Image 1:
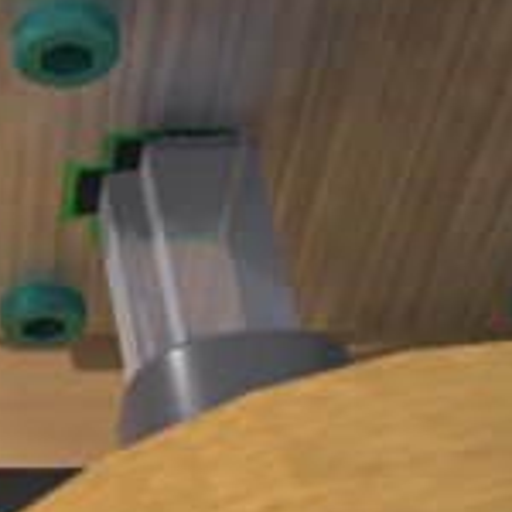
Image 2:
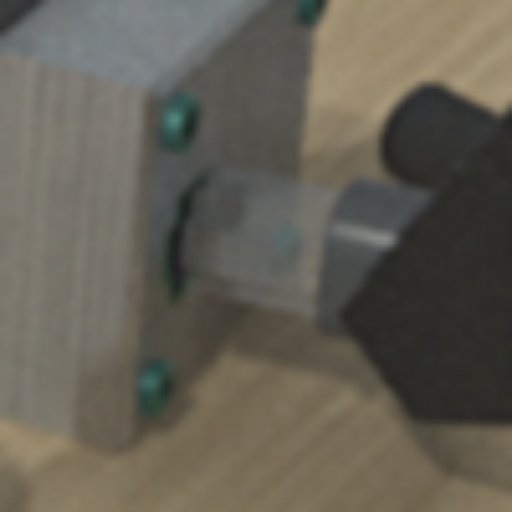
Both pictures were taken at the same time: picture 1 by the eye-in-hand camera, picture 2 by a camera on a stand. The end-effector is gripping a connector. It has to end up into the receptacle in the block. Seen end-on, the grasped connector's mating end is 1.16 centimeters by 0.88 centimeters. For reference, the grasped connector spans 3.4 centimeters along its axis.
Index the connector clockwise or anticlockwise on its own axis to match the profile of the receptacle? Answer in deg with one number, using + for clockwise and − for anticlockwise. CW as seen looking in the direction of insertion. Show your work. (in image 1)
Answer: Across its leading end, its midline runs from (117, 192) to (254, 179)
Matched to the receptacle, that would run from (117, 193) to (255, 178)
So it's rolled about 1° clockwise
=> -1
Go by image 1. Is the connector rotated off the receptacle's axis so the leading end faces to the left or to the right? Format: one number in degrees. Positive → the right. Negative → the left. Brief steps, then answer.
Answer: Leading end at (186, 185)
10 mm back along its center line: (214, 321)
If it were straight, that would be at (199, 322)
The difference has a component of 15.7 px to the right
At about 16.67 px/mm, that's 15.7 / 16.67 = 0.9 mm
Its tail end leans asin(0.9 / 10) = 5° that way, so its leading end points to the left
=> -5
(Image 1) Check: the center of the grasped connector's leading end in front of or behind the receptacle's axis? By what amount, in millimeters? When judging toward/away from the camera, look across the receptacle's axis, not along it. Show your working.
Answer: Image 1: leading end at (186, 185), receptacle at (162, 190)
Image 2: leading end at (197, 224), receptacle at (188, 237)
Let g be the gap along the axis, d the offset away from image 1's camera, and s the offset to the right in image 1
s ≈ 1.5 mm
In image 1 it looks -0.1 mm out along the axis: 0.84 g + 0.55 d = -0.1
In image 2 it looks -1.6 mm across the axis (down is positive): 0.79 d - 0.61 s = -1.6
Solving: g = 0.4 mm, d = -0.9 mm
=> in front, 0.9 mm
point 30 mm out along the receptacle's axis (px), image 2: (455, 312)
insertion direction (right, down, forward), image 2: [-0.91, -0.29, 0.31]
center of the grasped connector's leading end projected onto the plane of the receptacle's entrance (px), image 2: (194, 223)
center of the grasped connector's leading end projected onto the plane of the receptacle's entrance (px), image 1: (185, 180)
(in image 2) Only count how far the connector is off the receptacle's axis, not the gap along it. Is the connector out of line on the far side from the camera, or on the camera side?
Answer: On the far side from the camera, 0.6 mm.
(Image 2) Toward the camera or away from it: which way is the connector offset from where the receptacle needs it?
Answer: Away
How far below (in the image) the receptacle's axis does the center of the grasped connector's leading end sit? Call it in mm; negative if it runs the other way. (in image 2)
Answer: -1.6
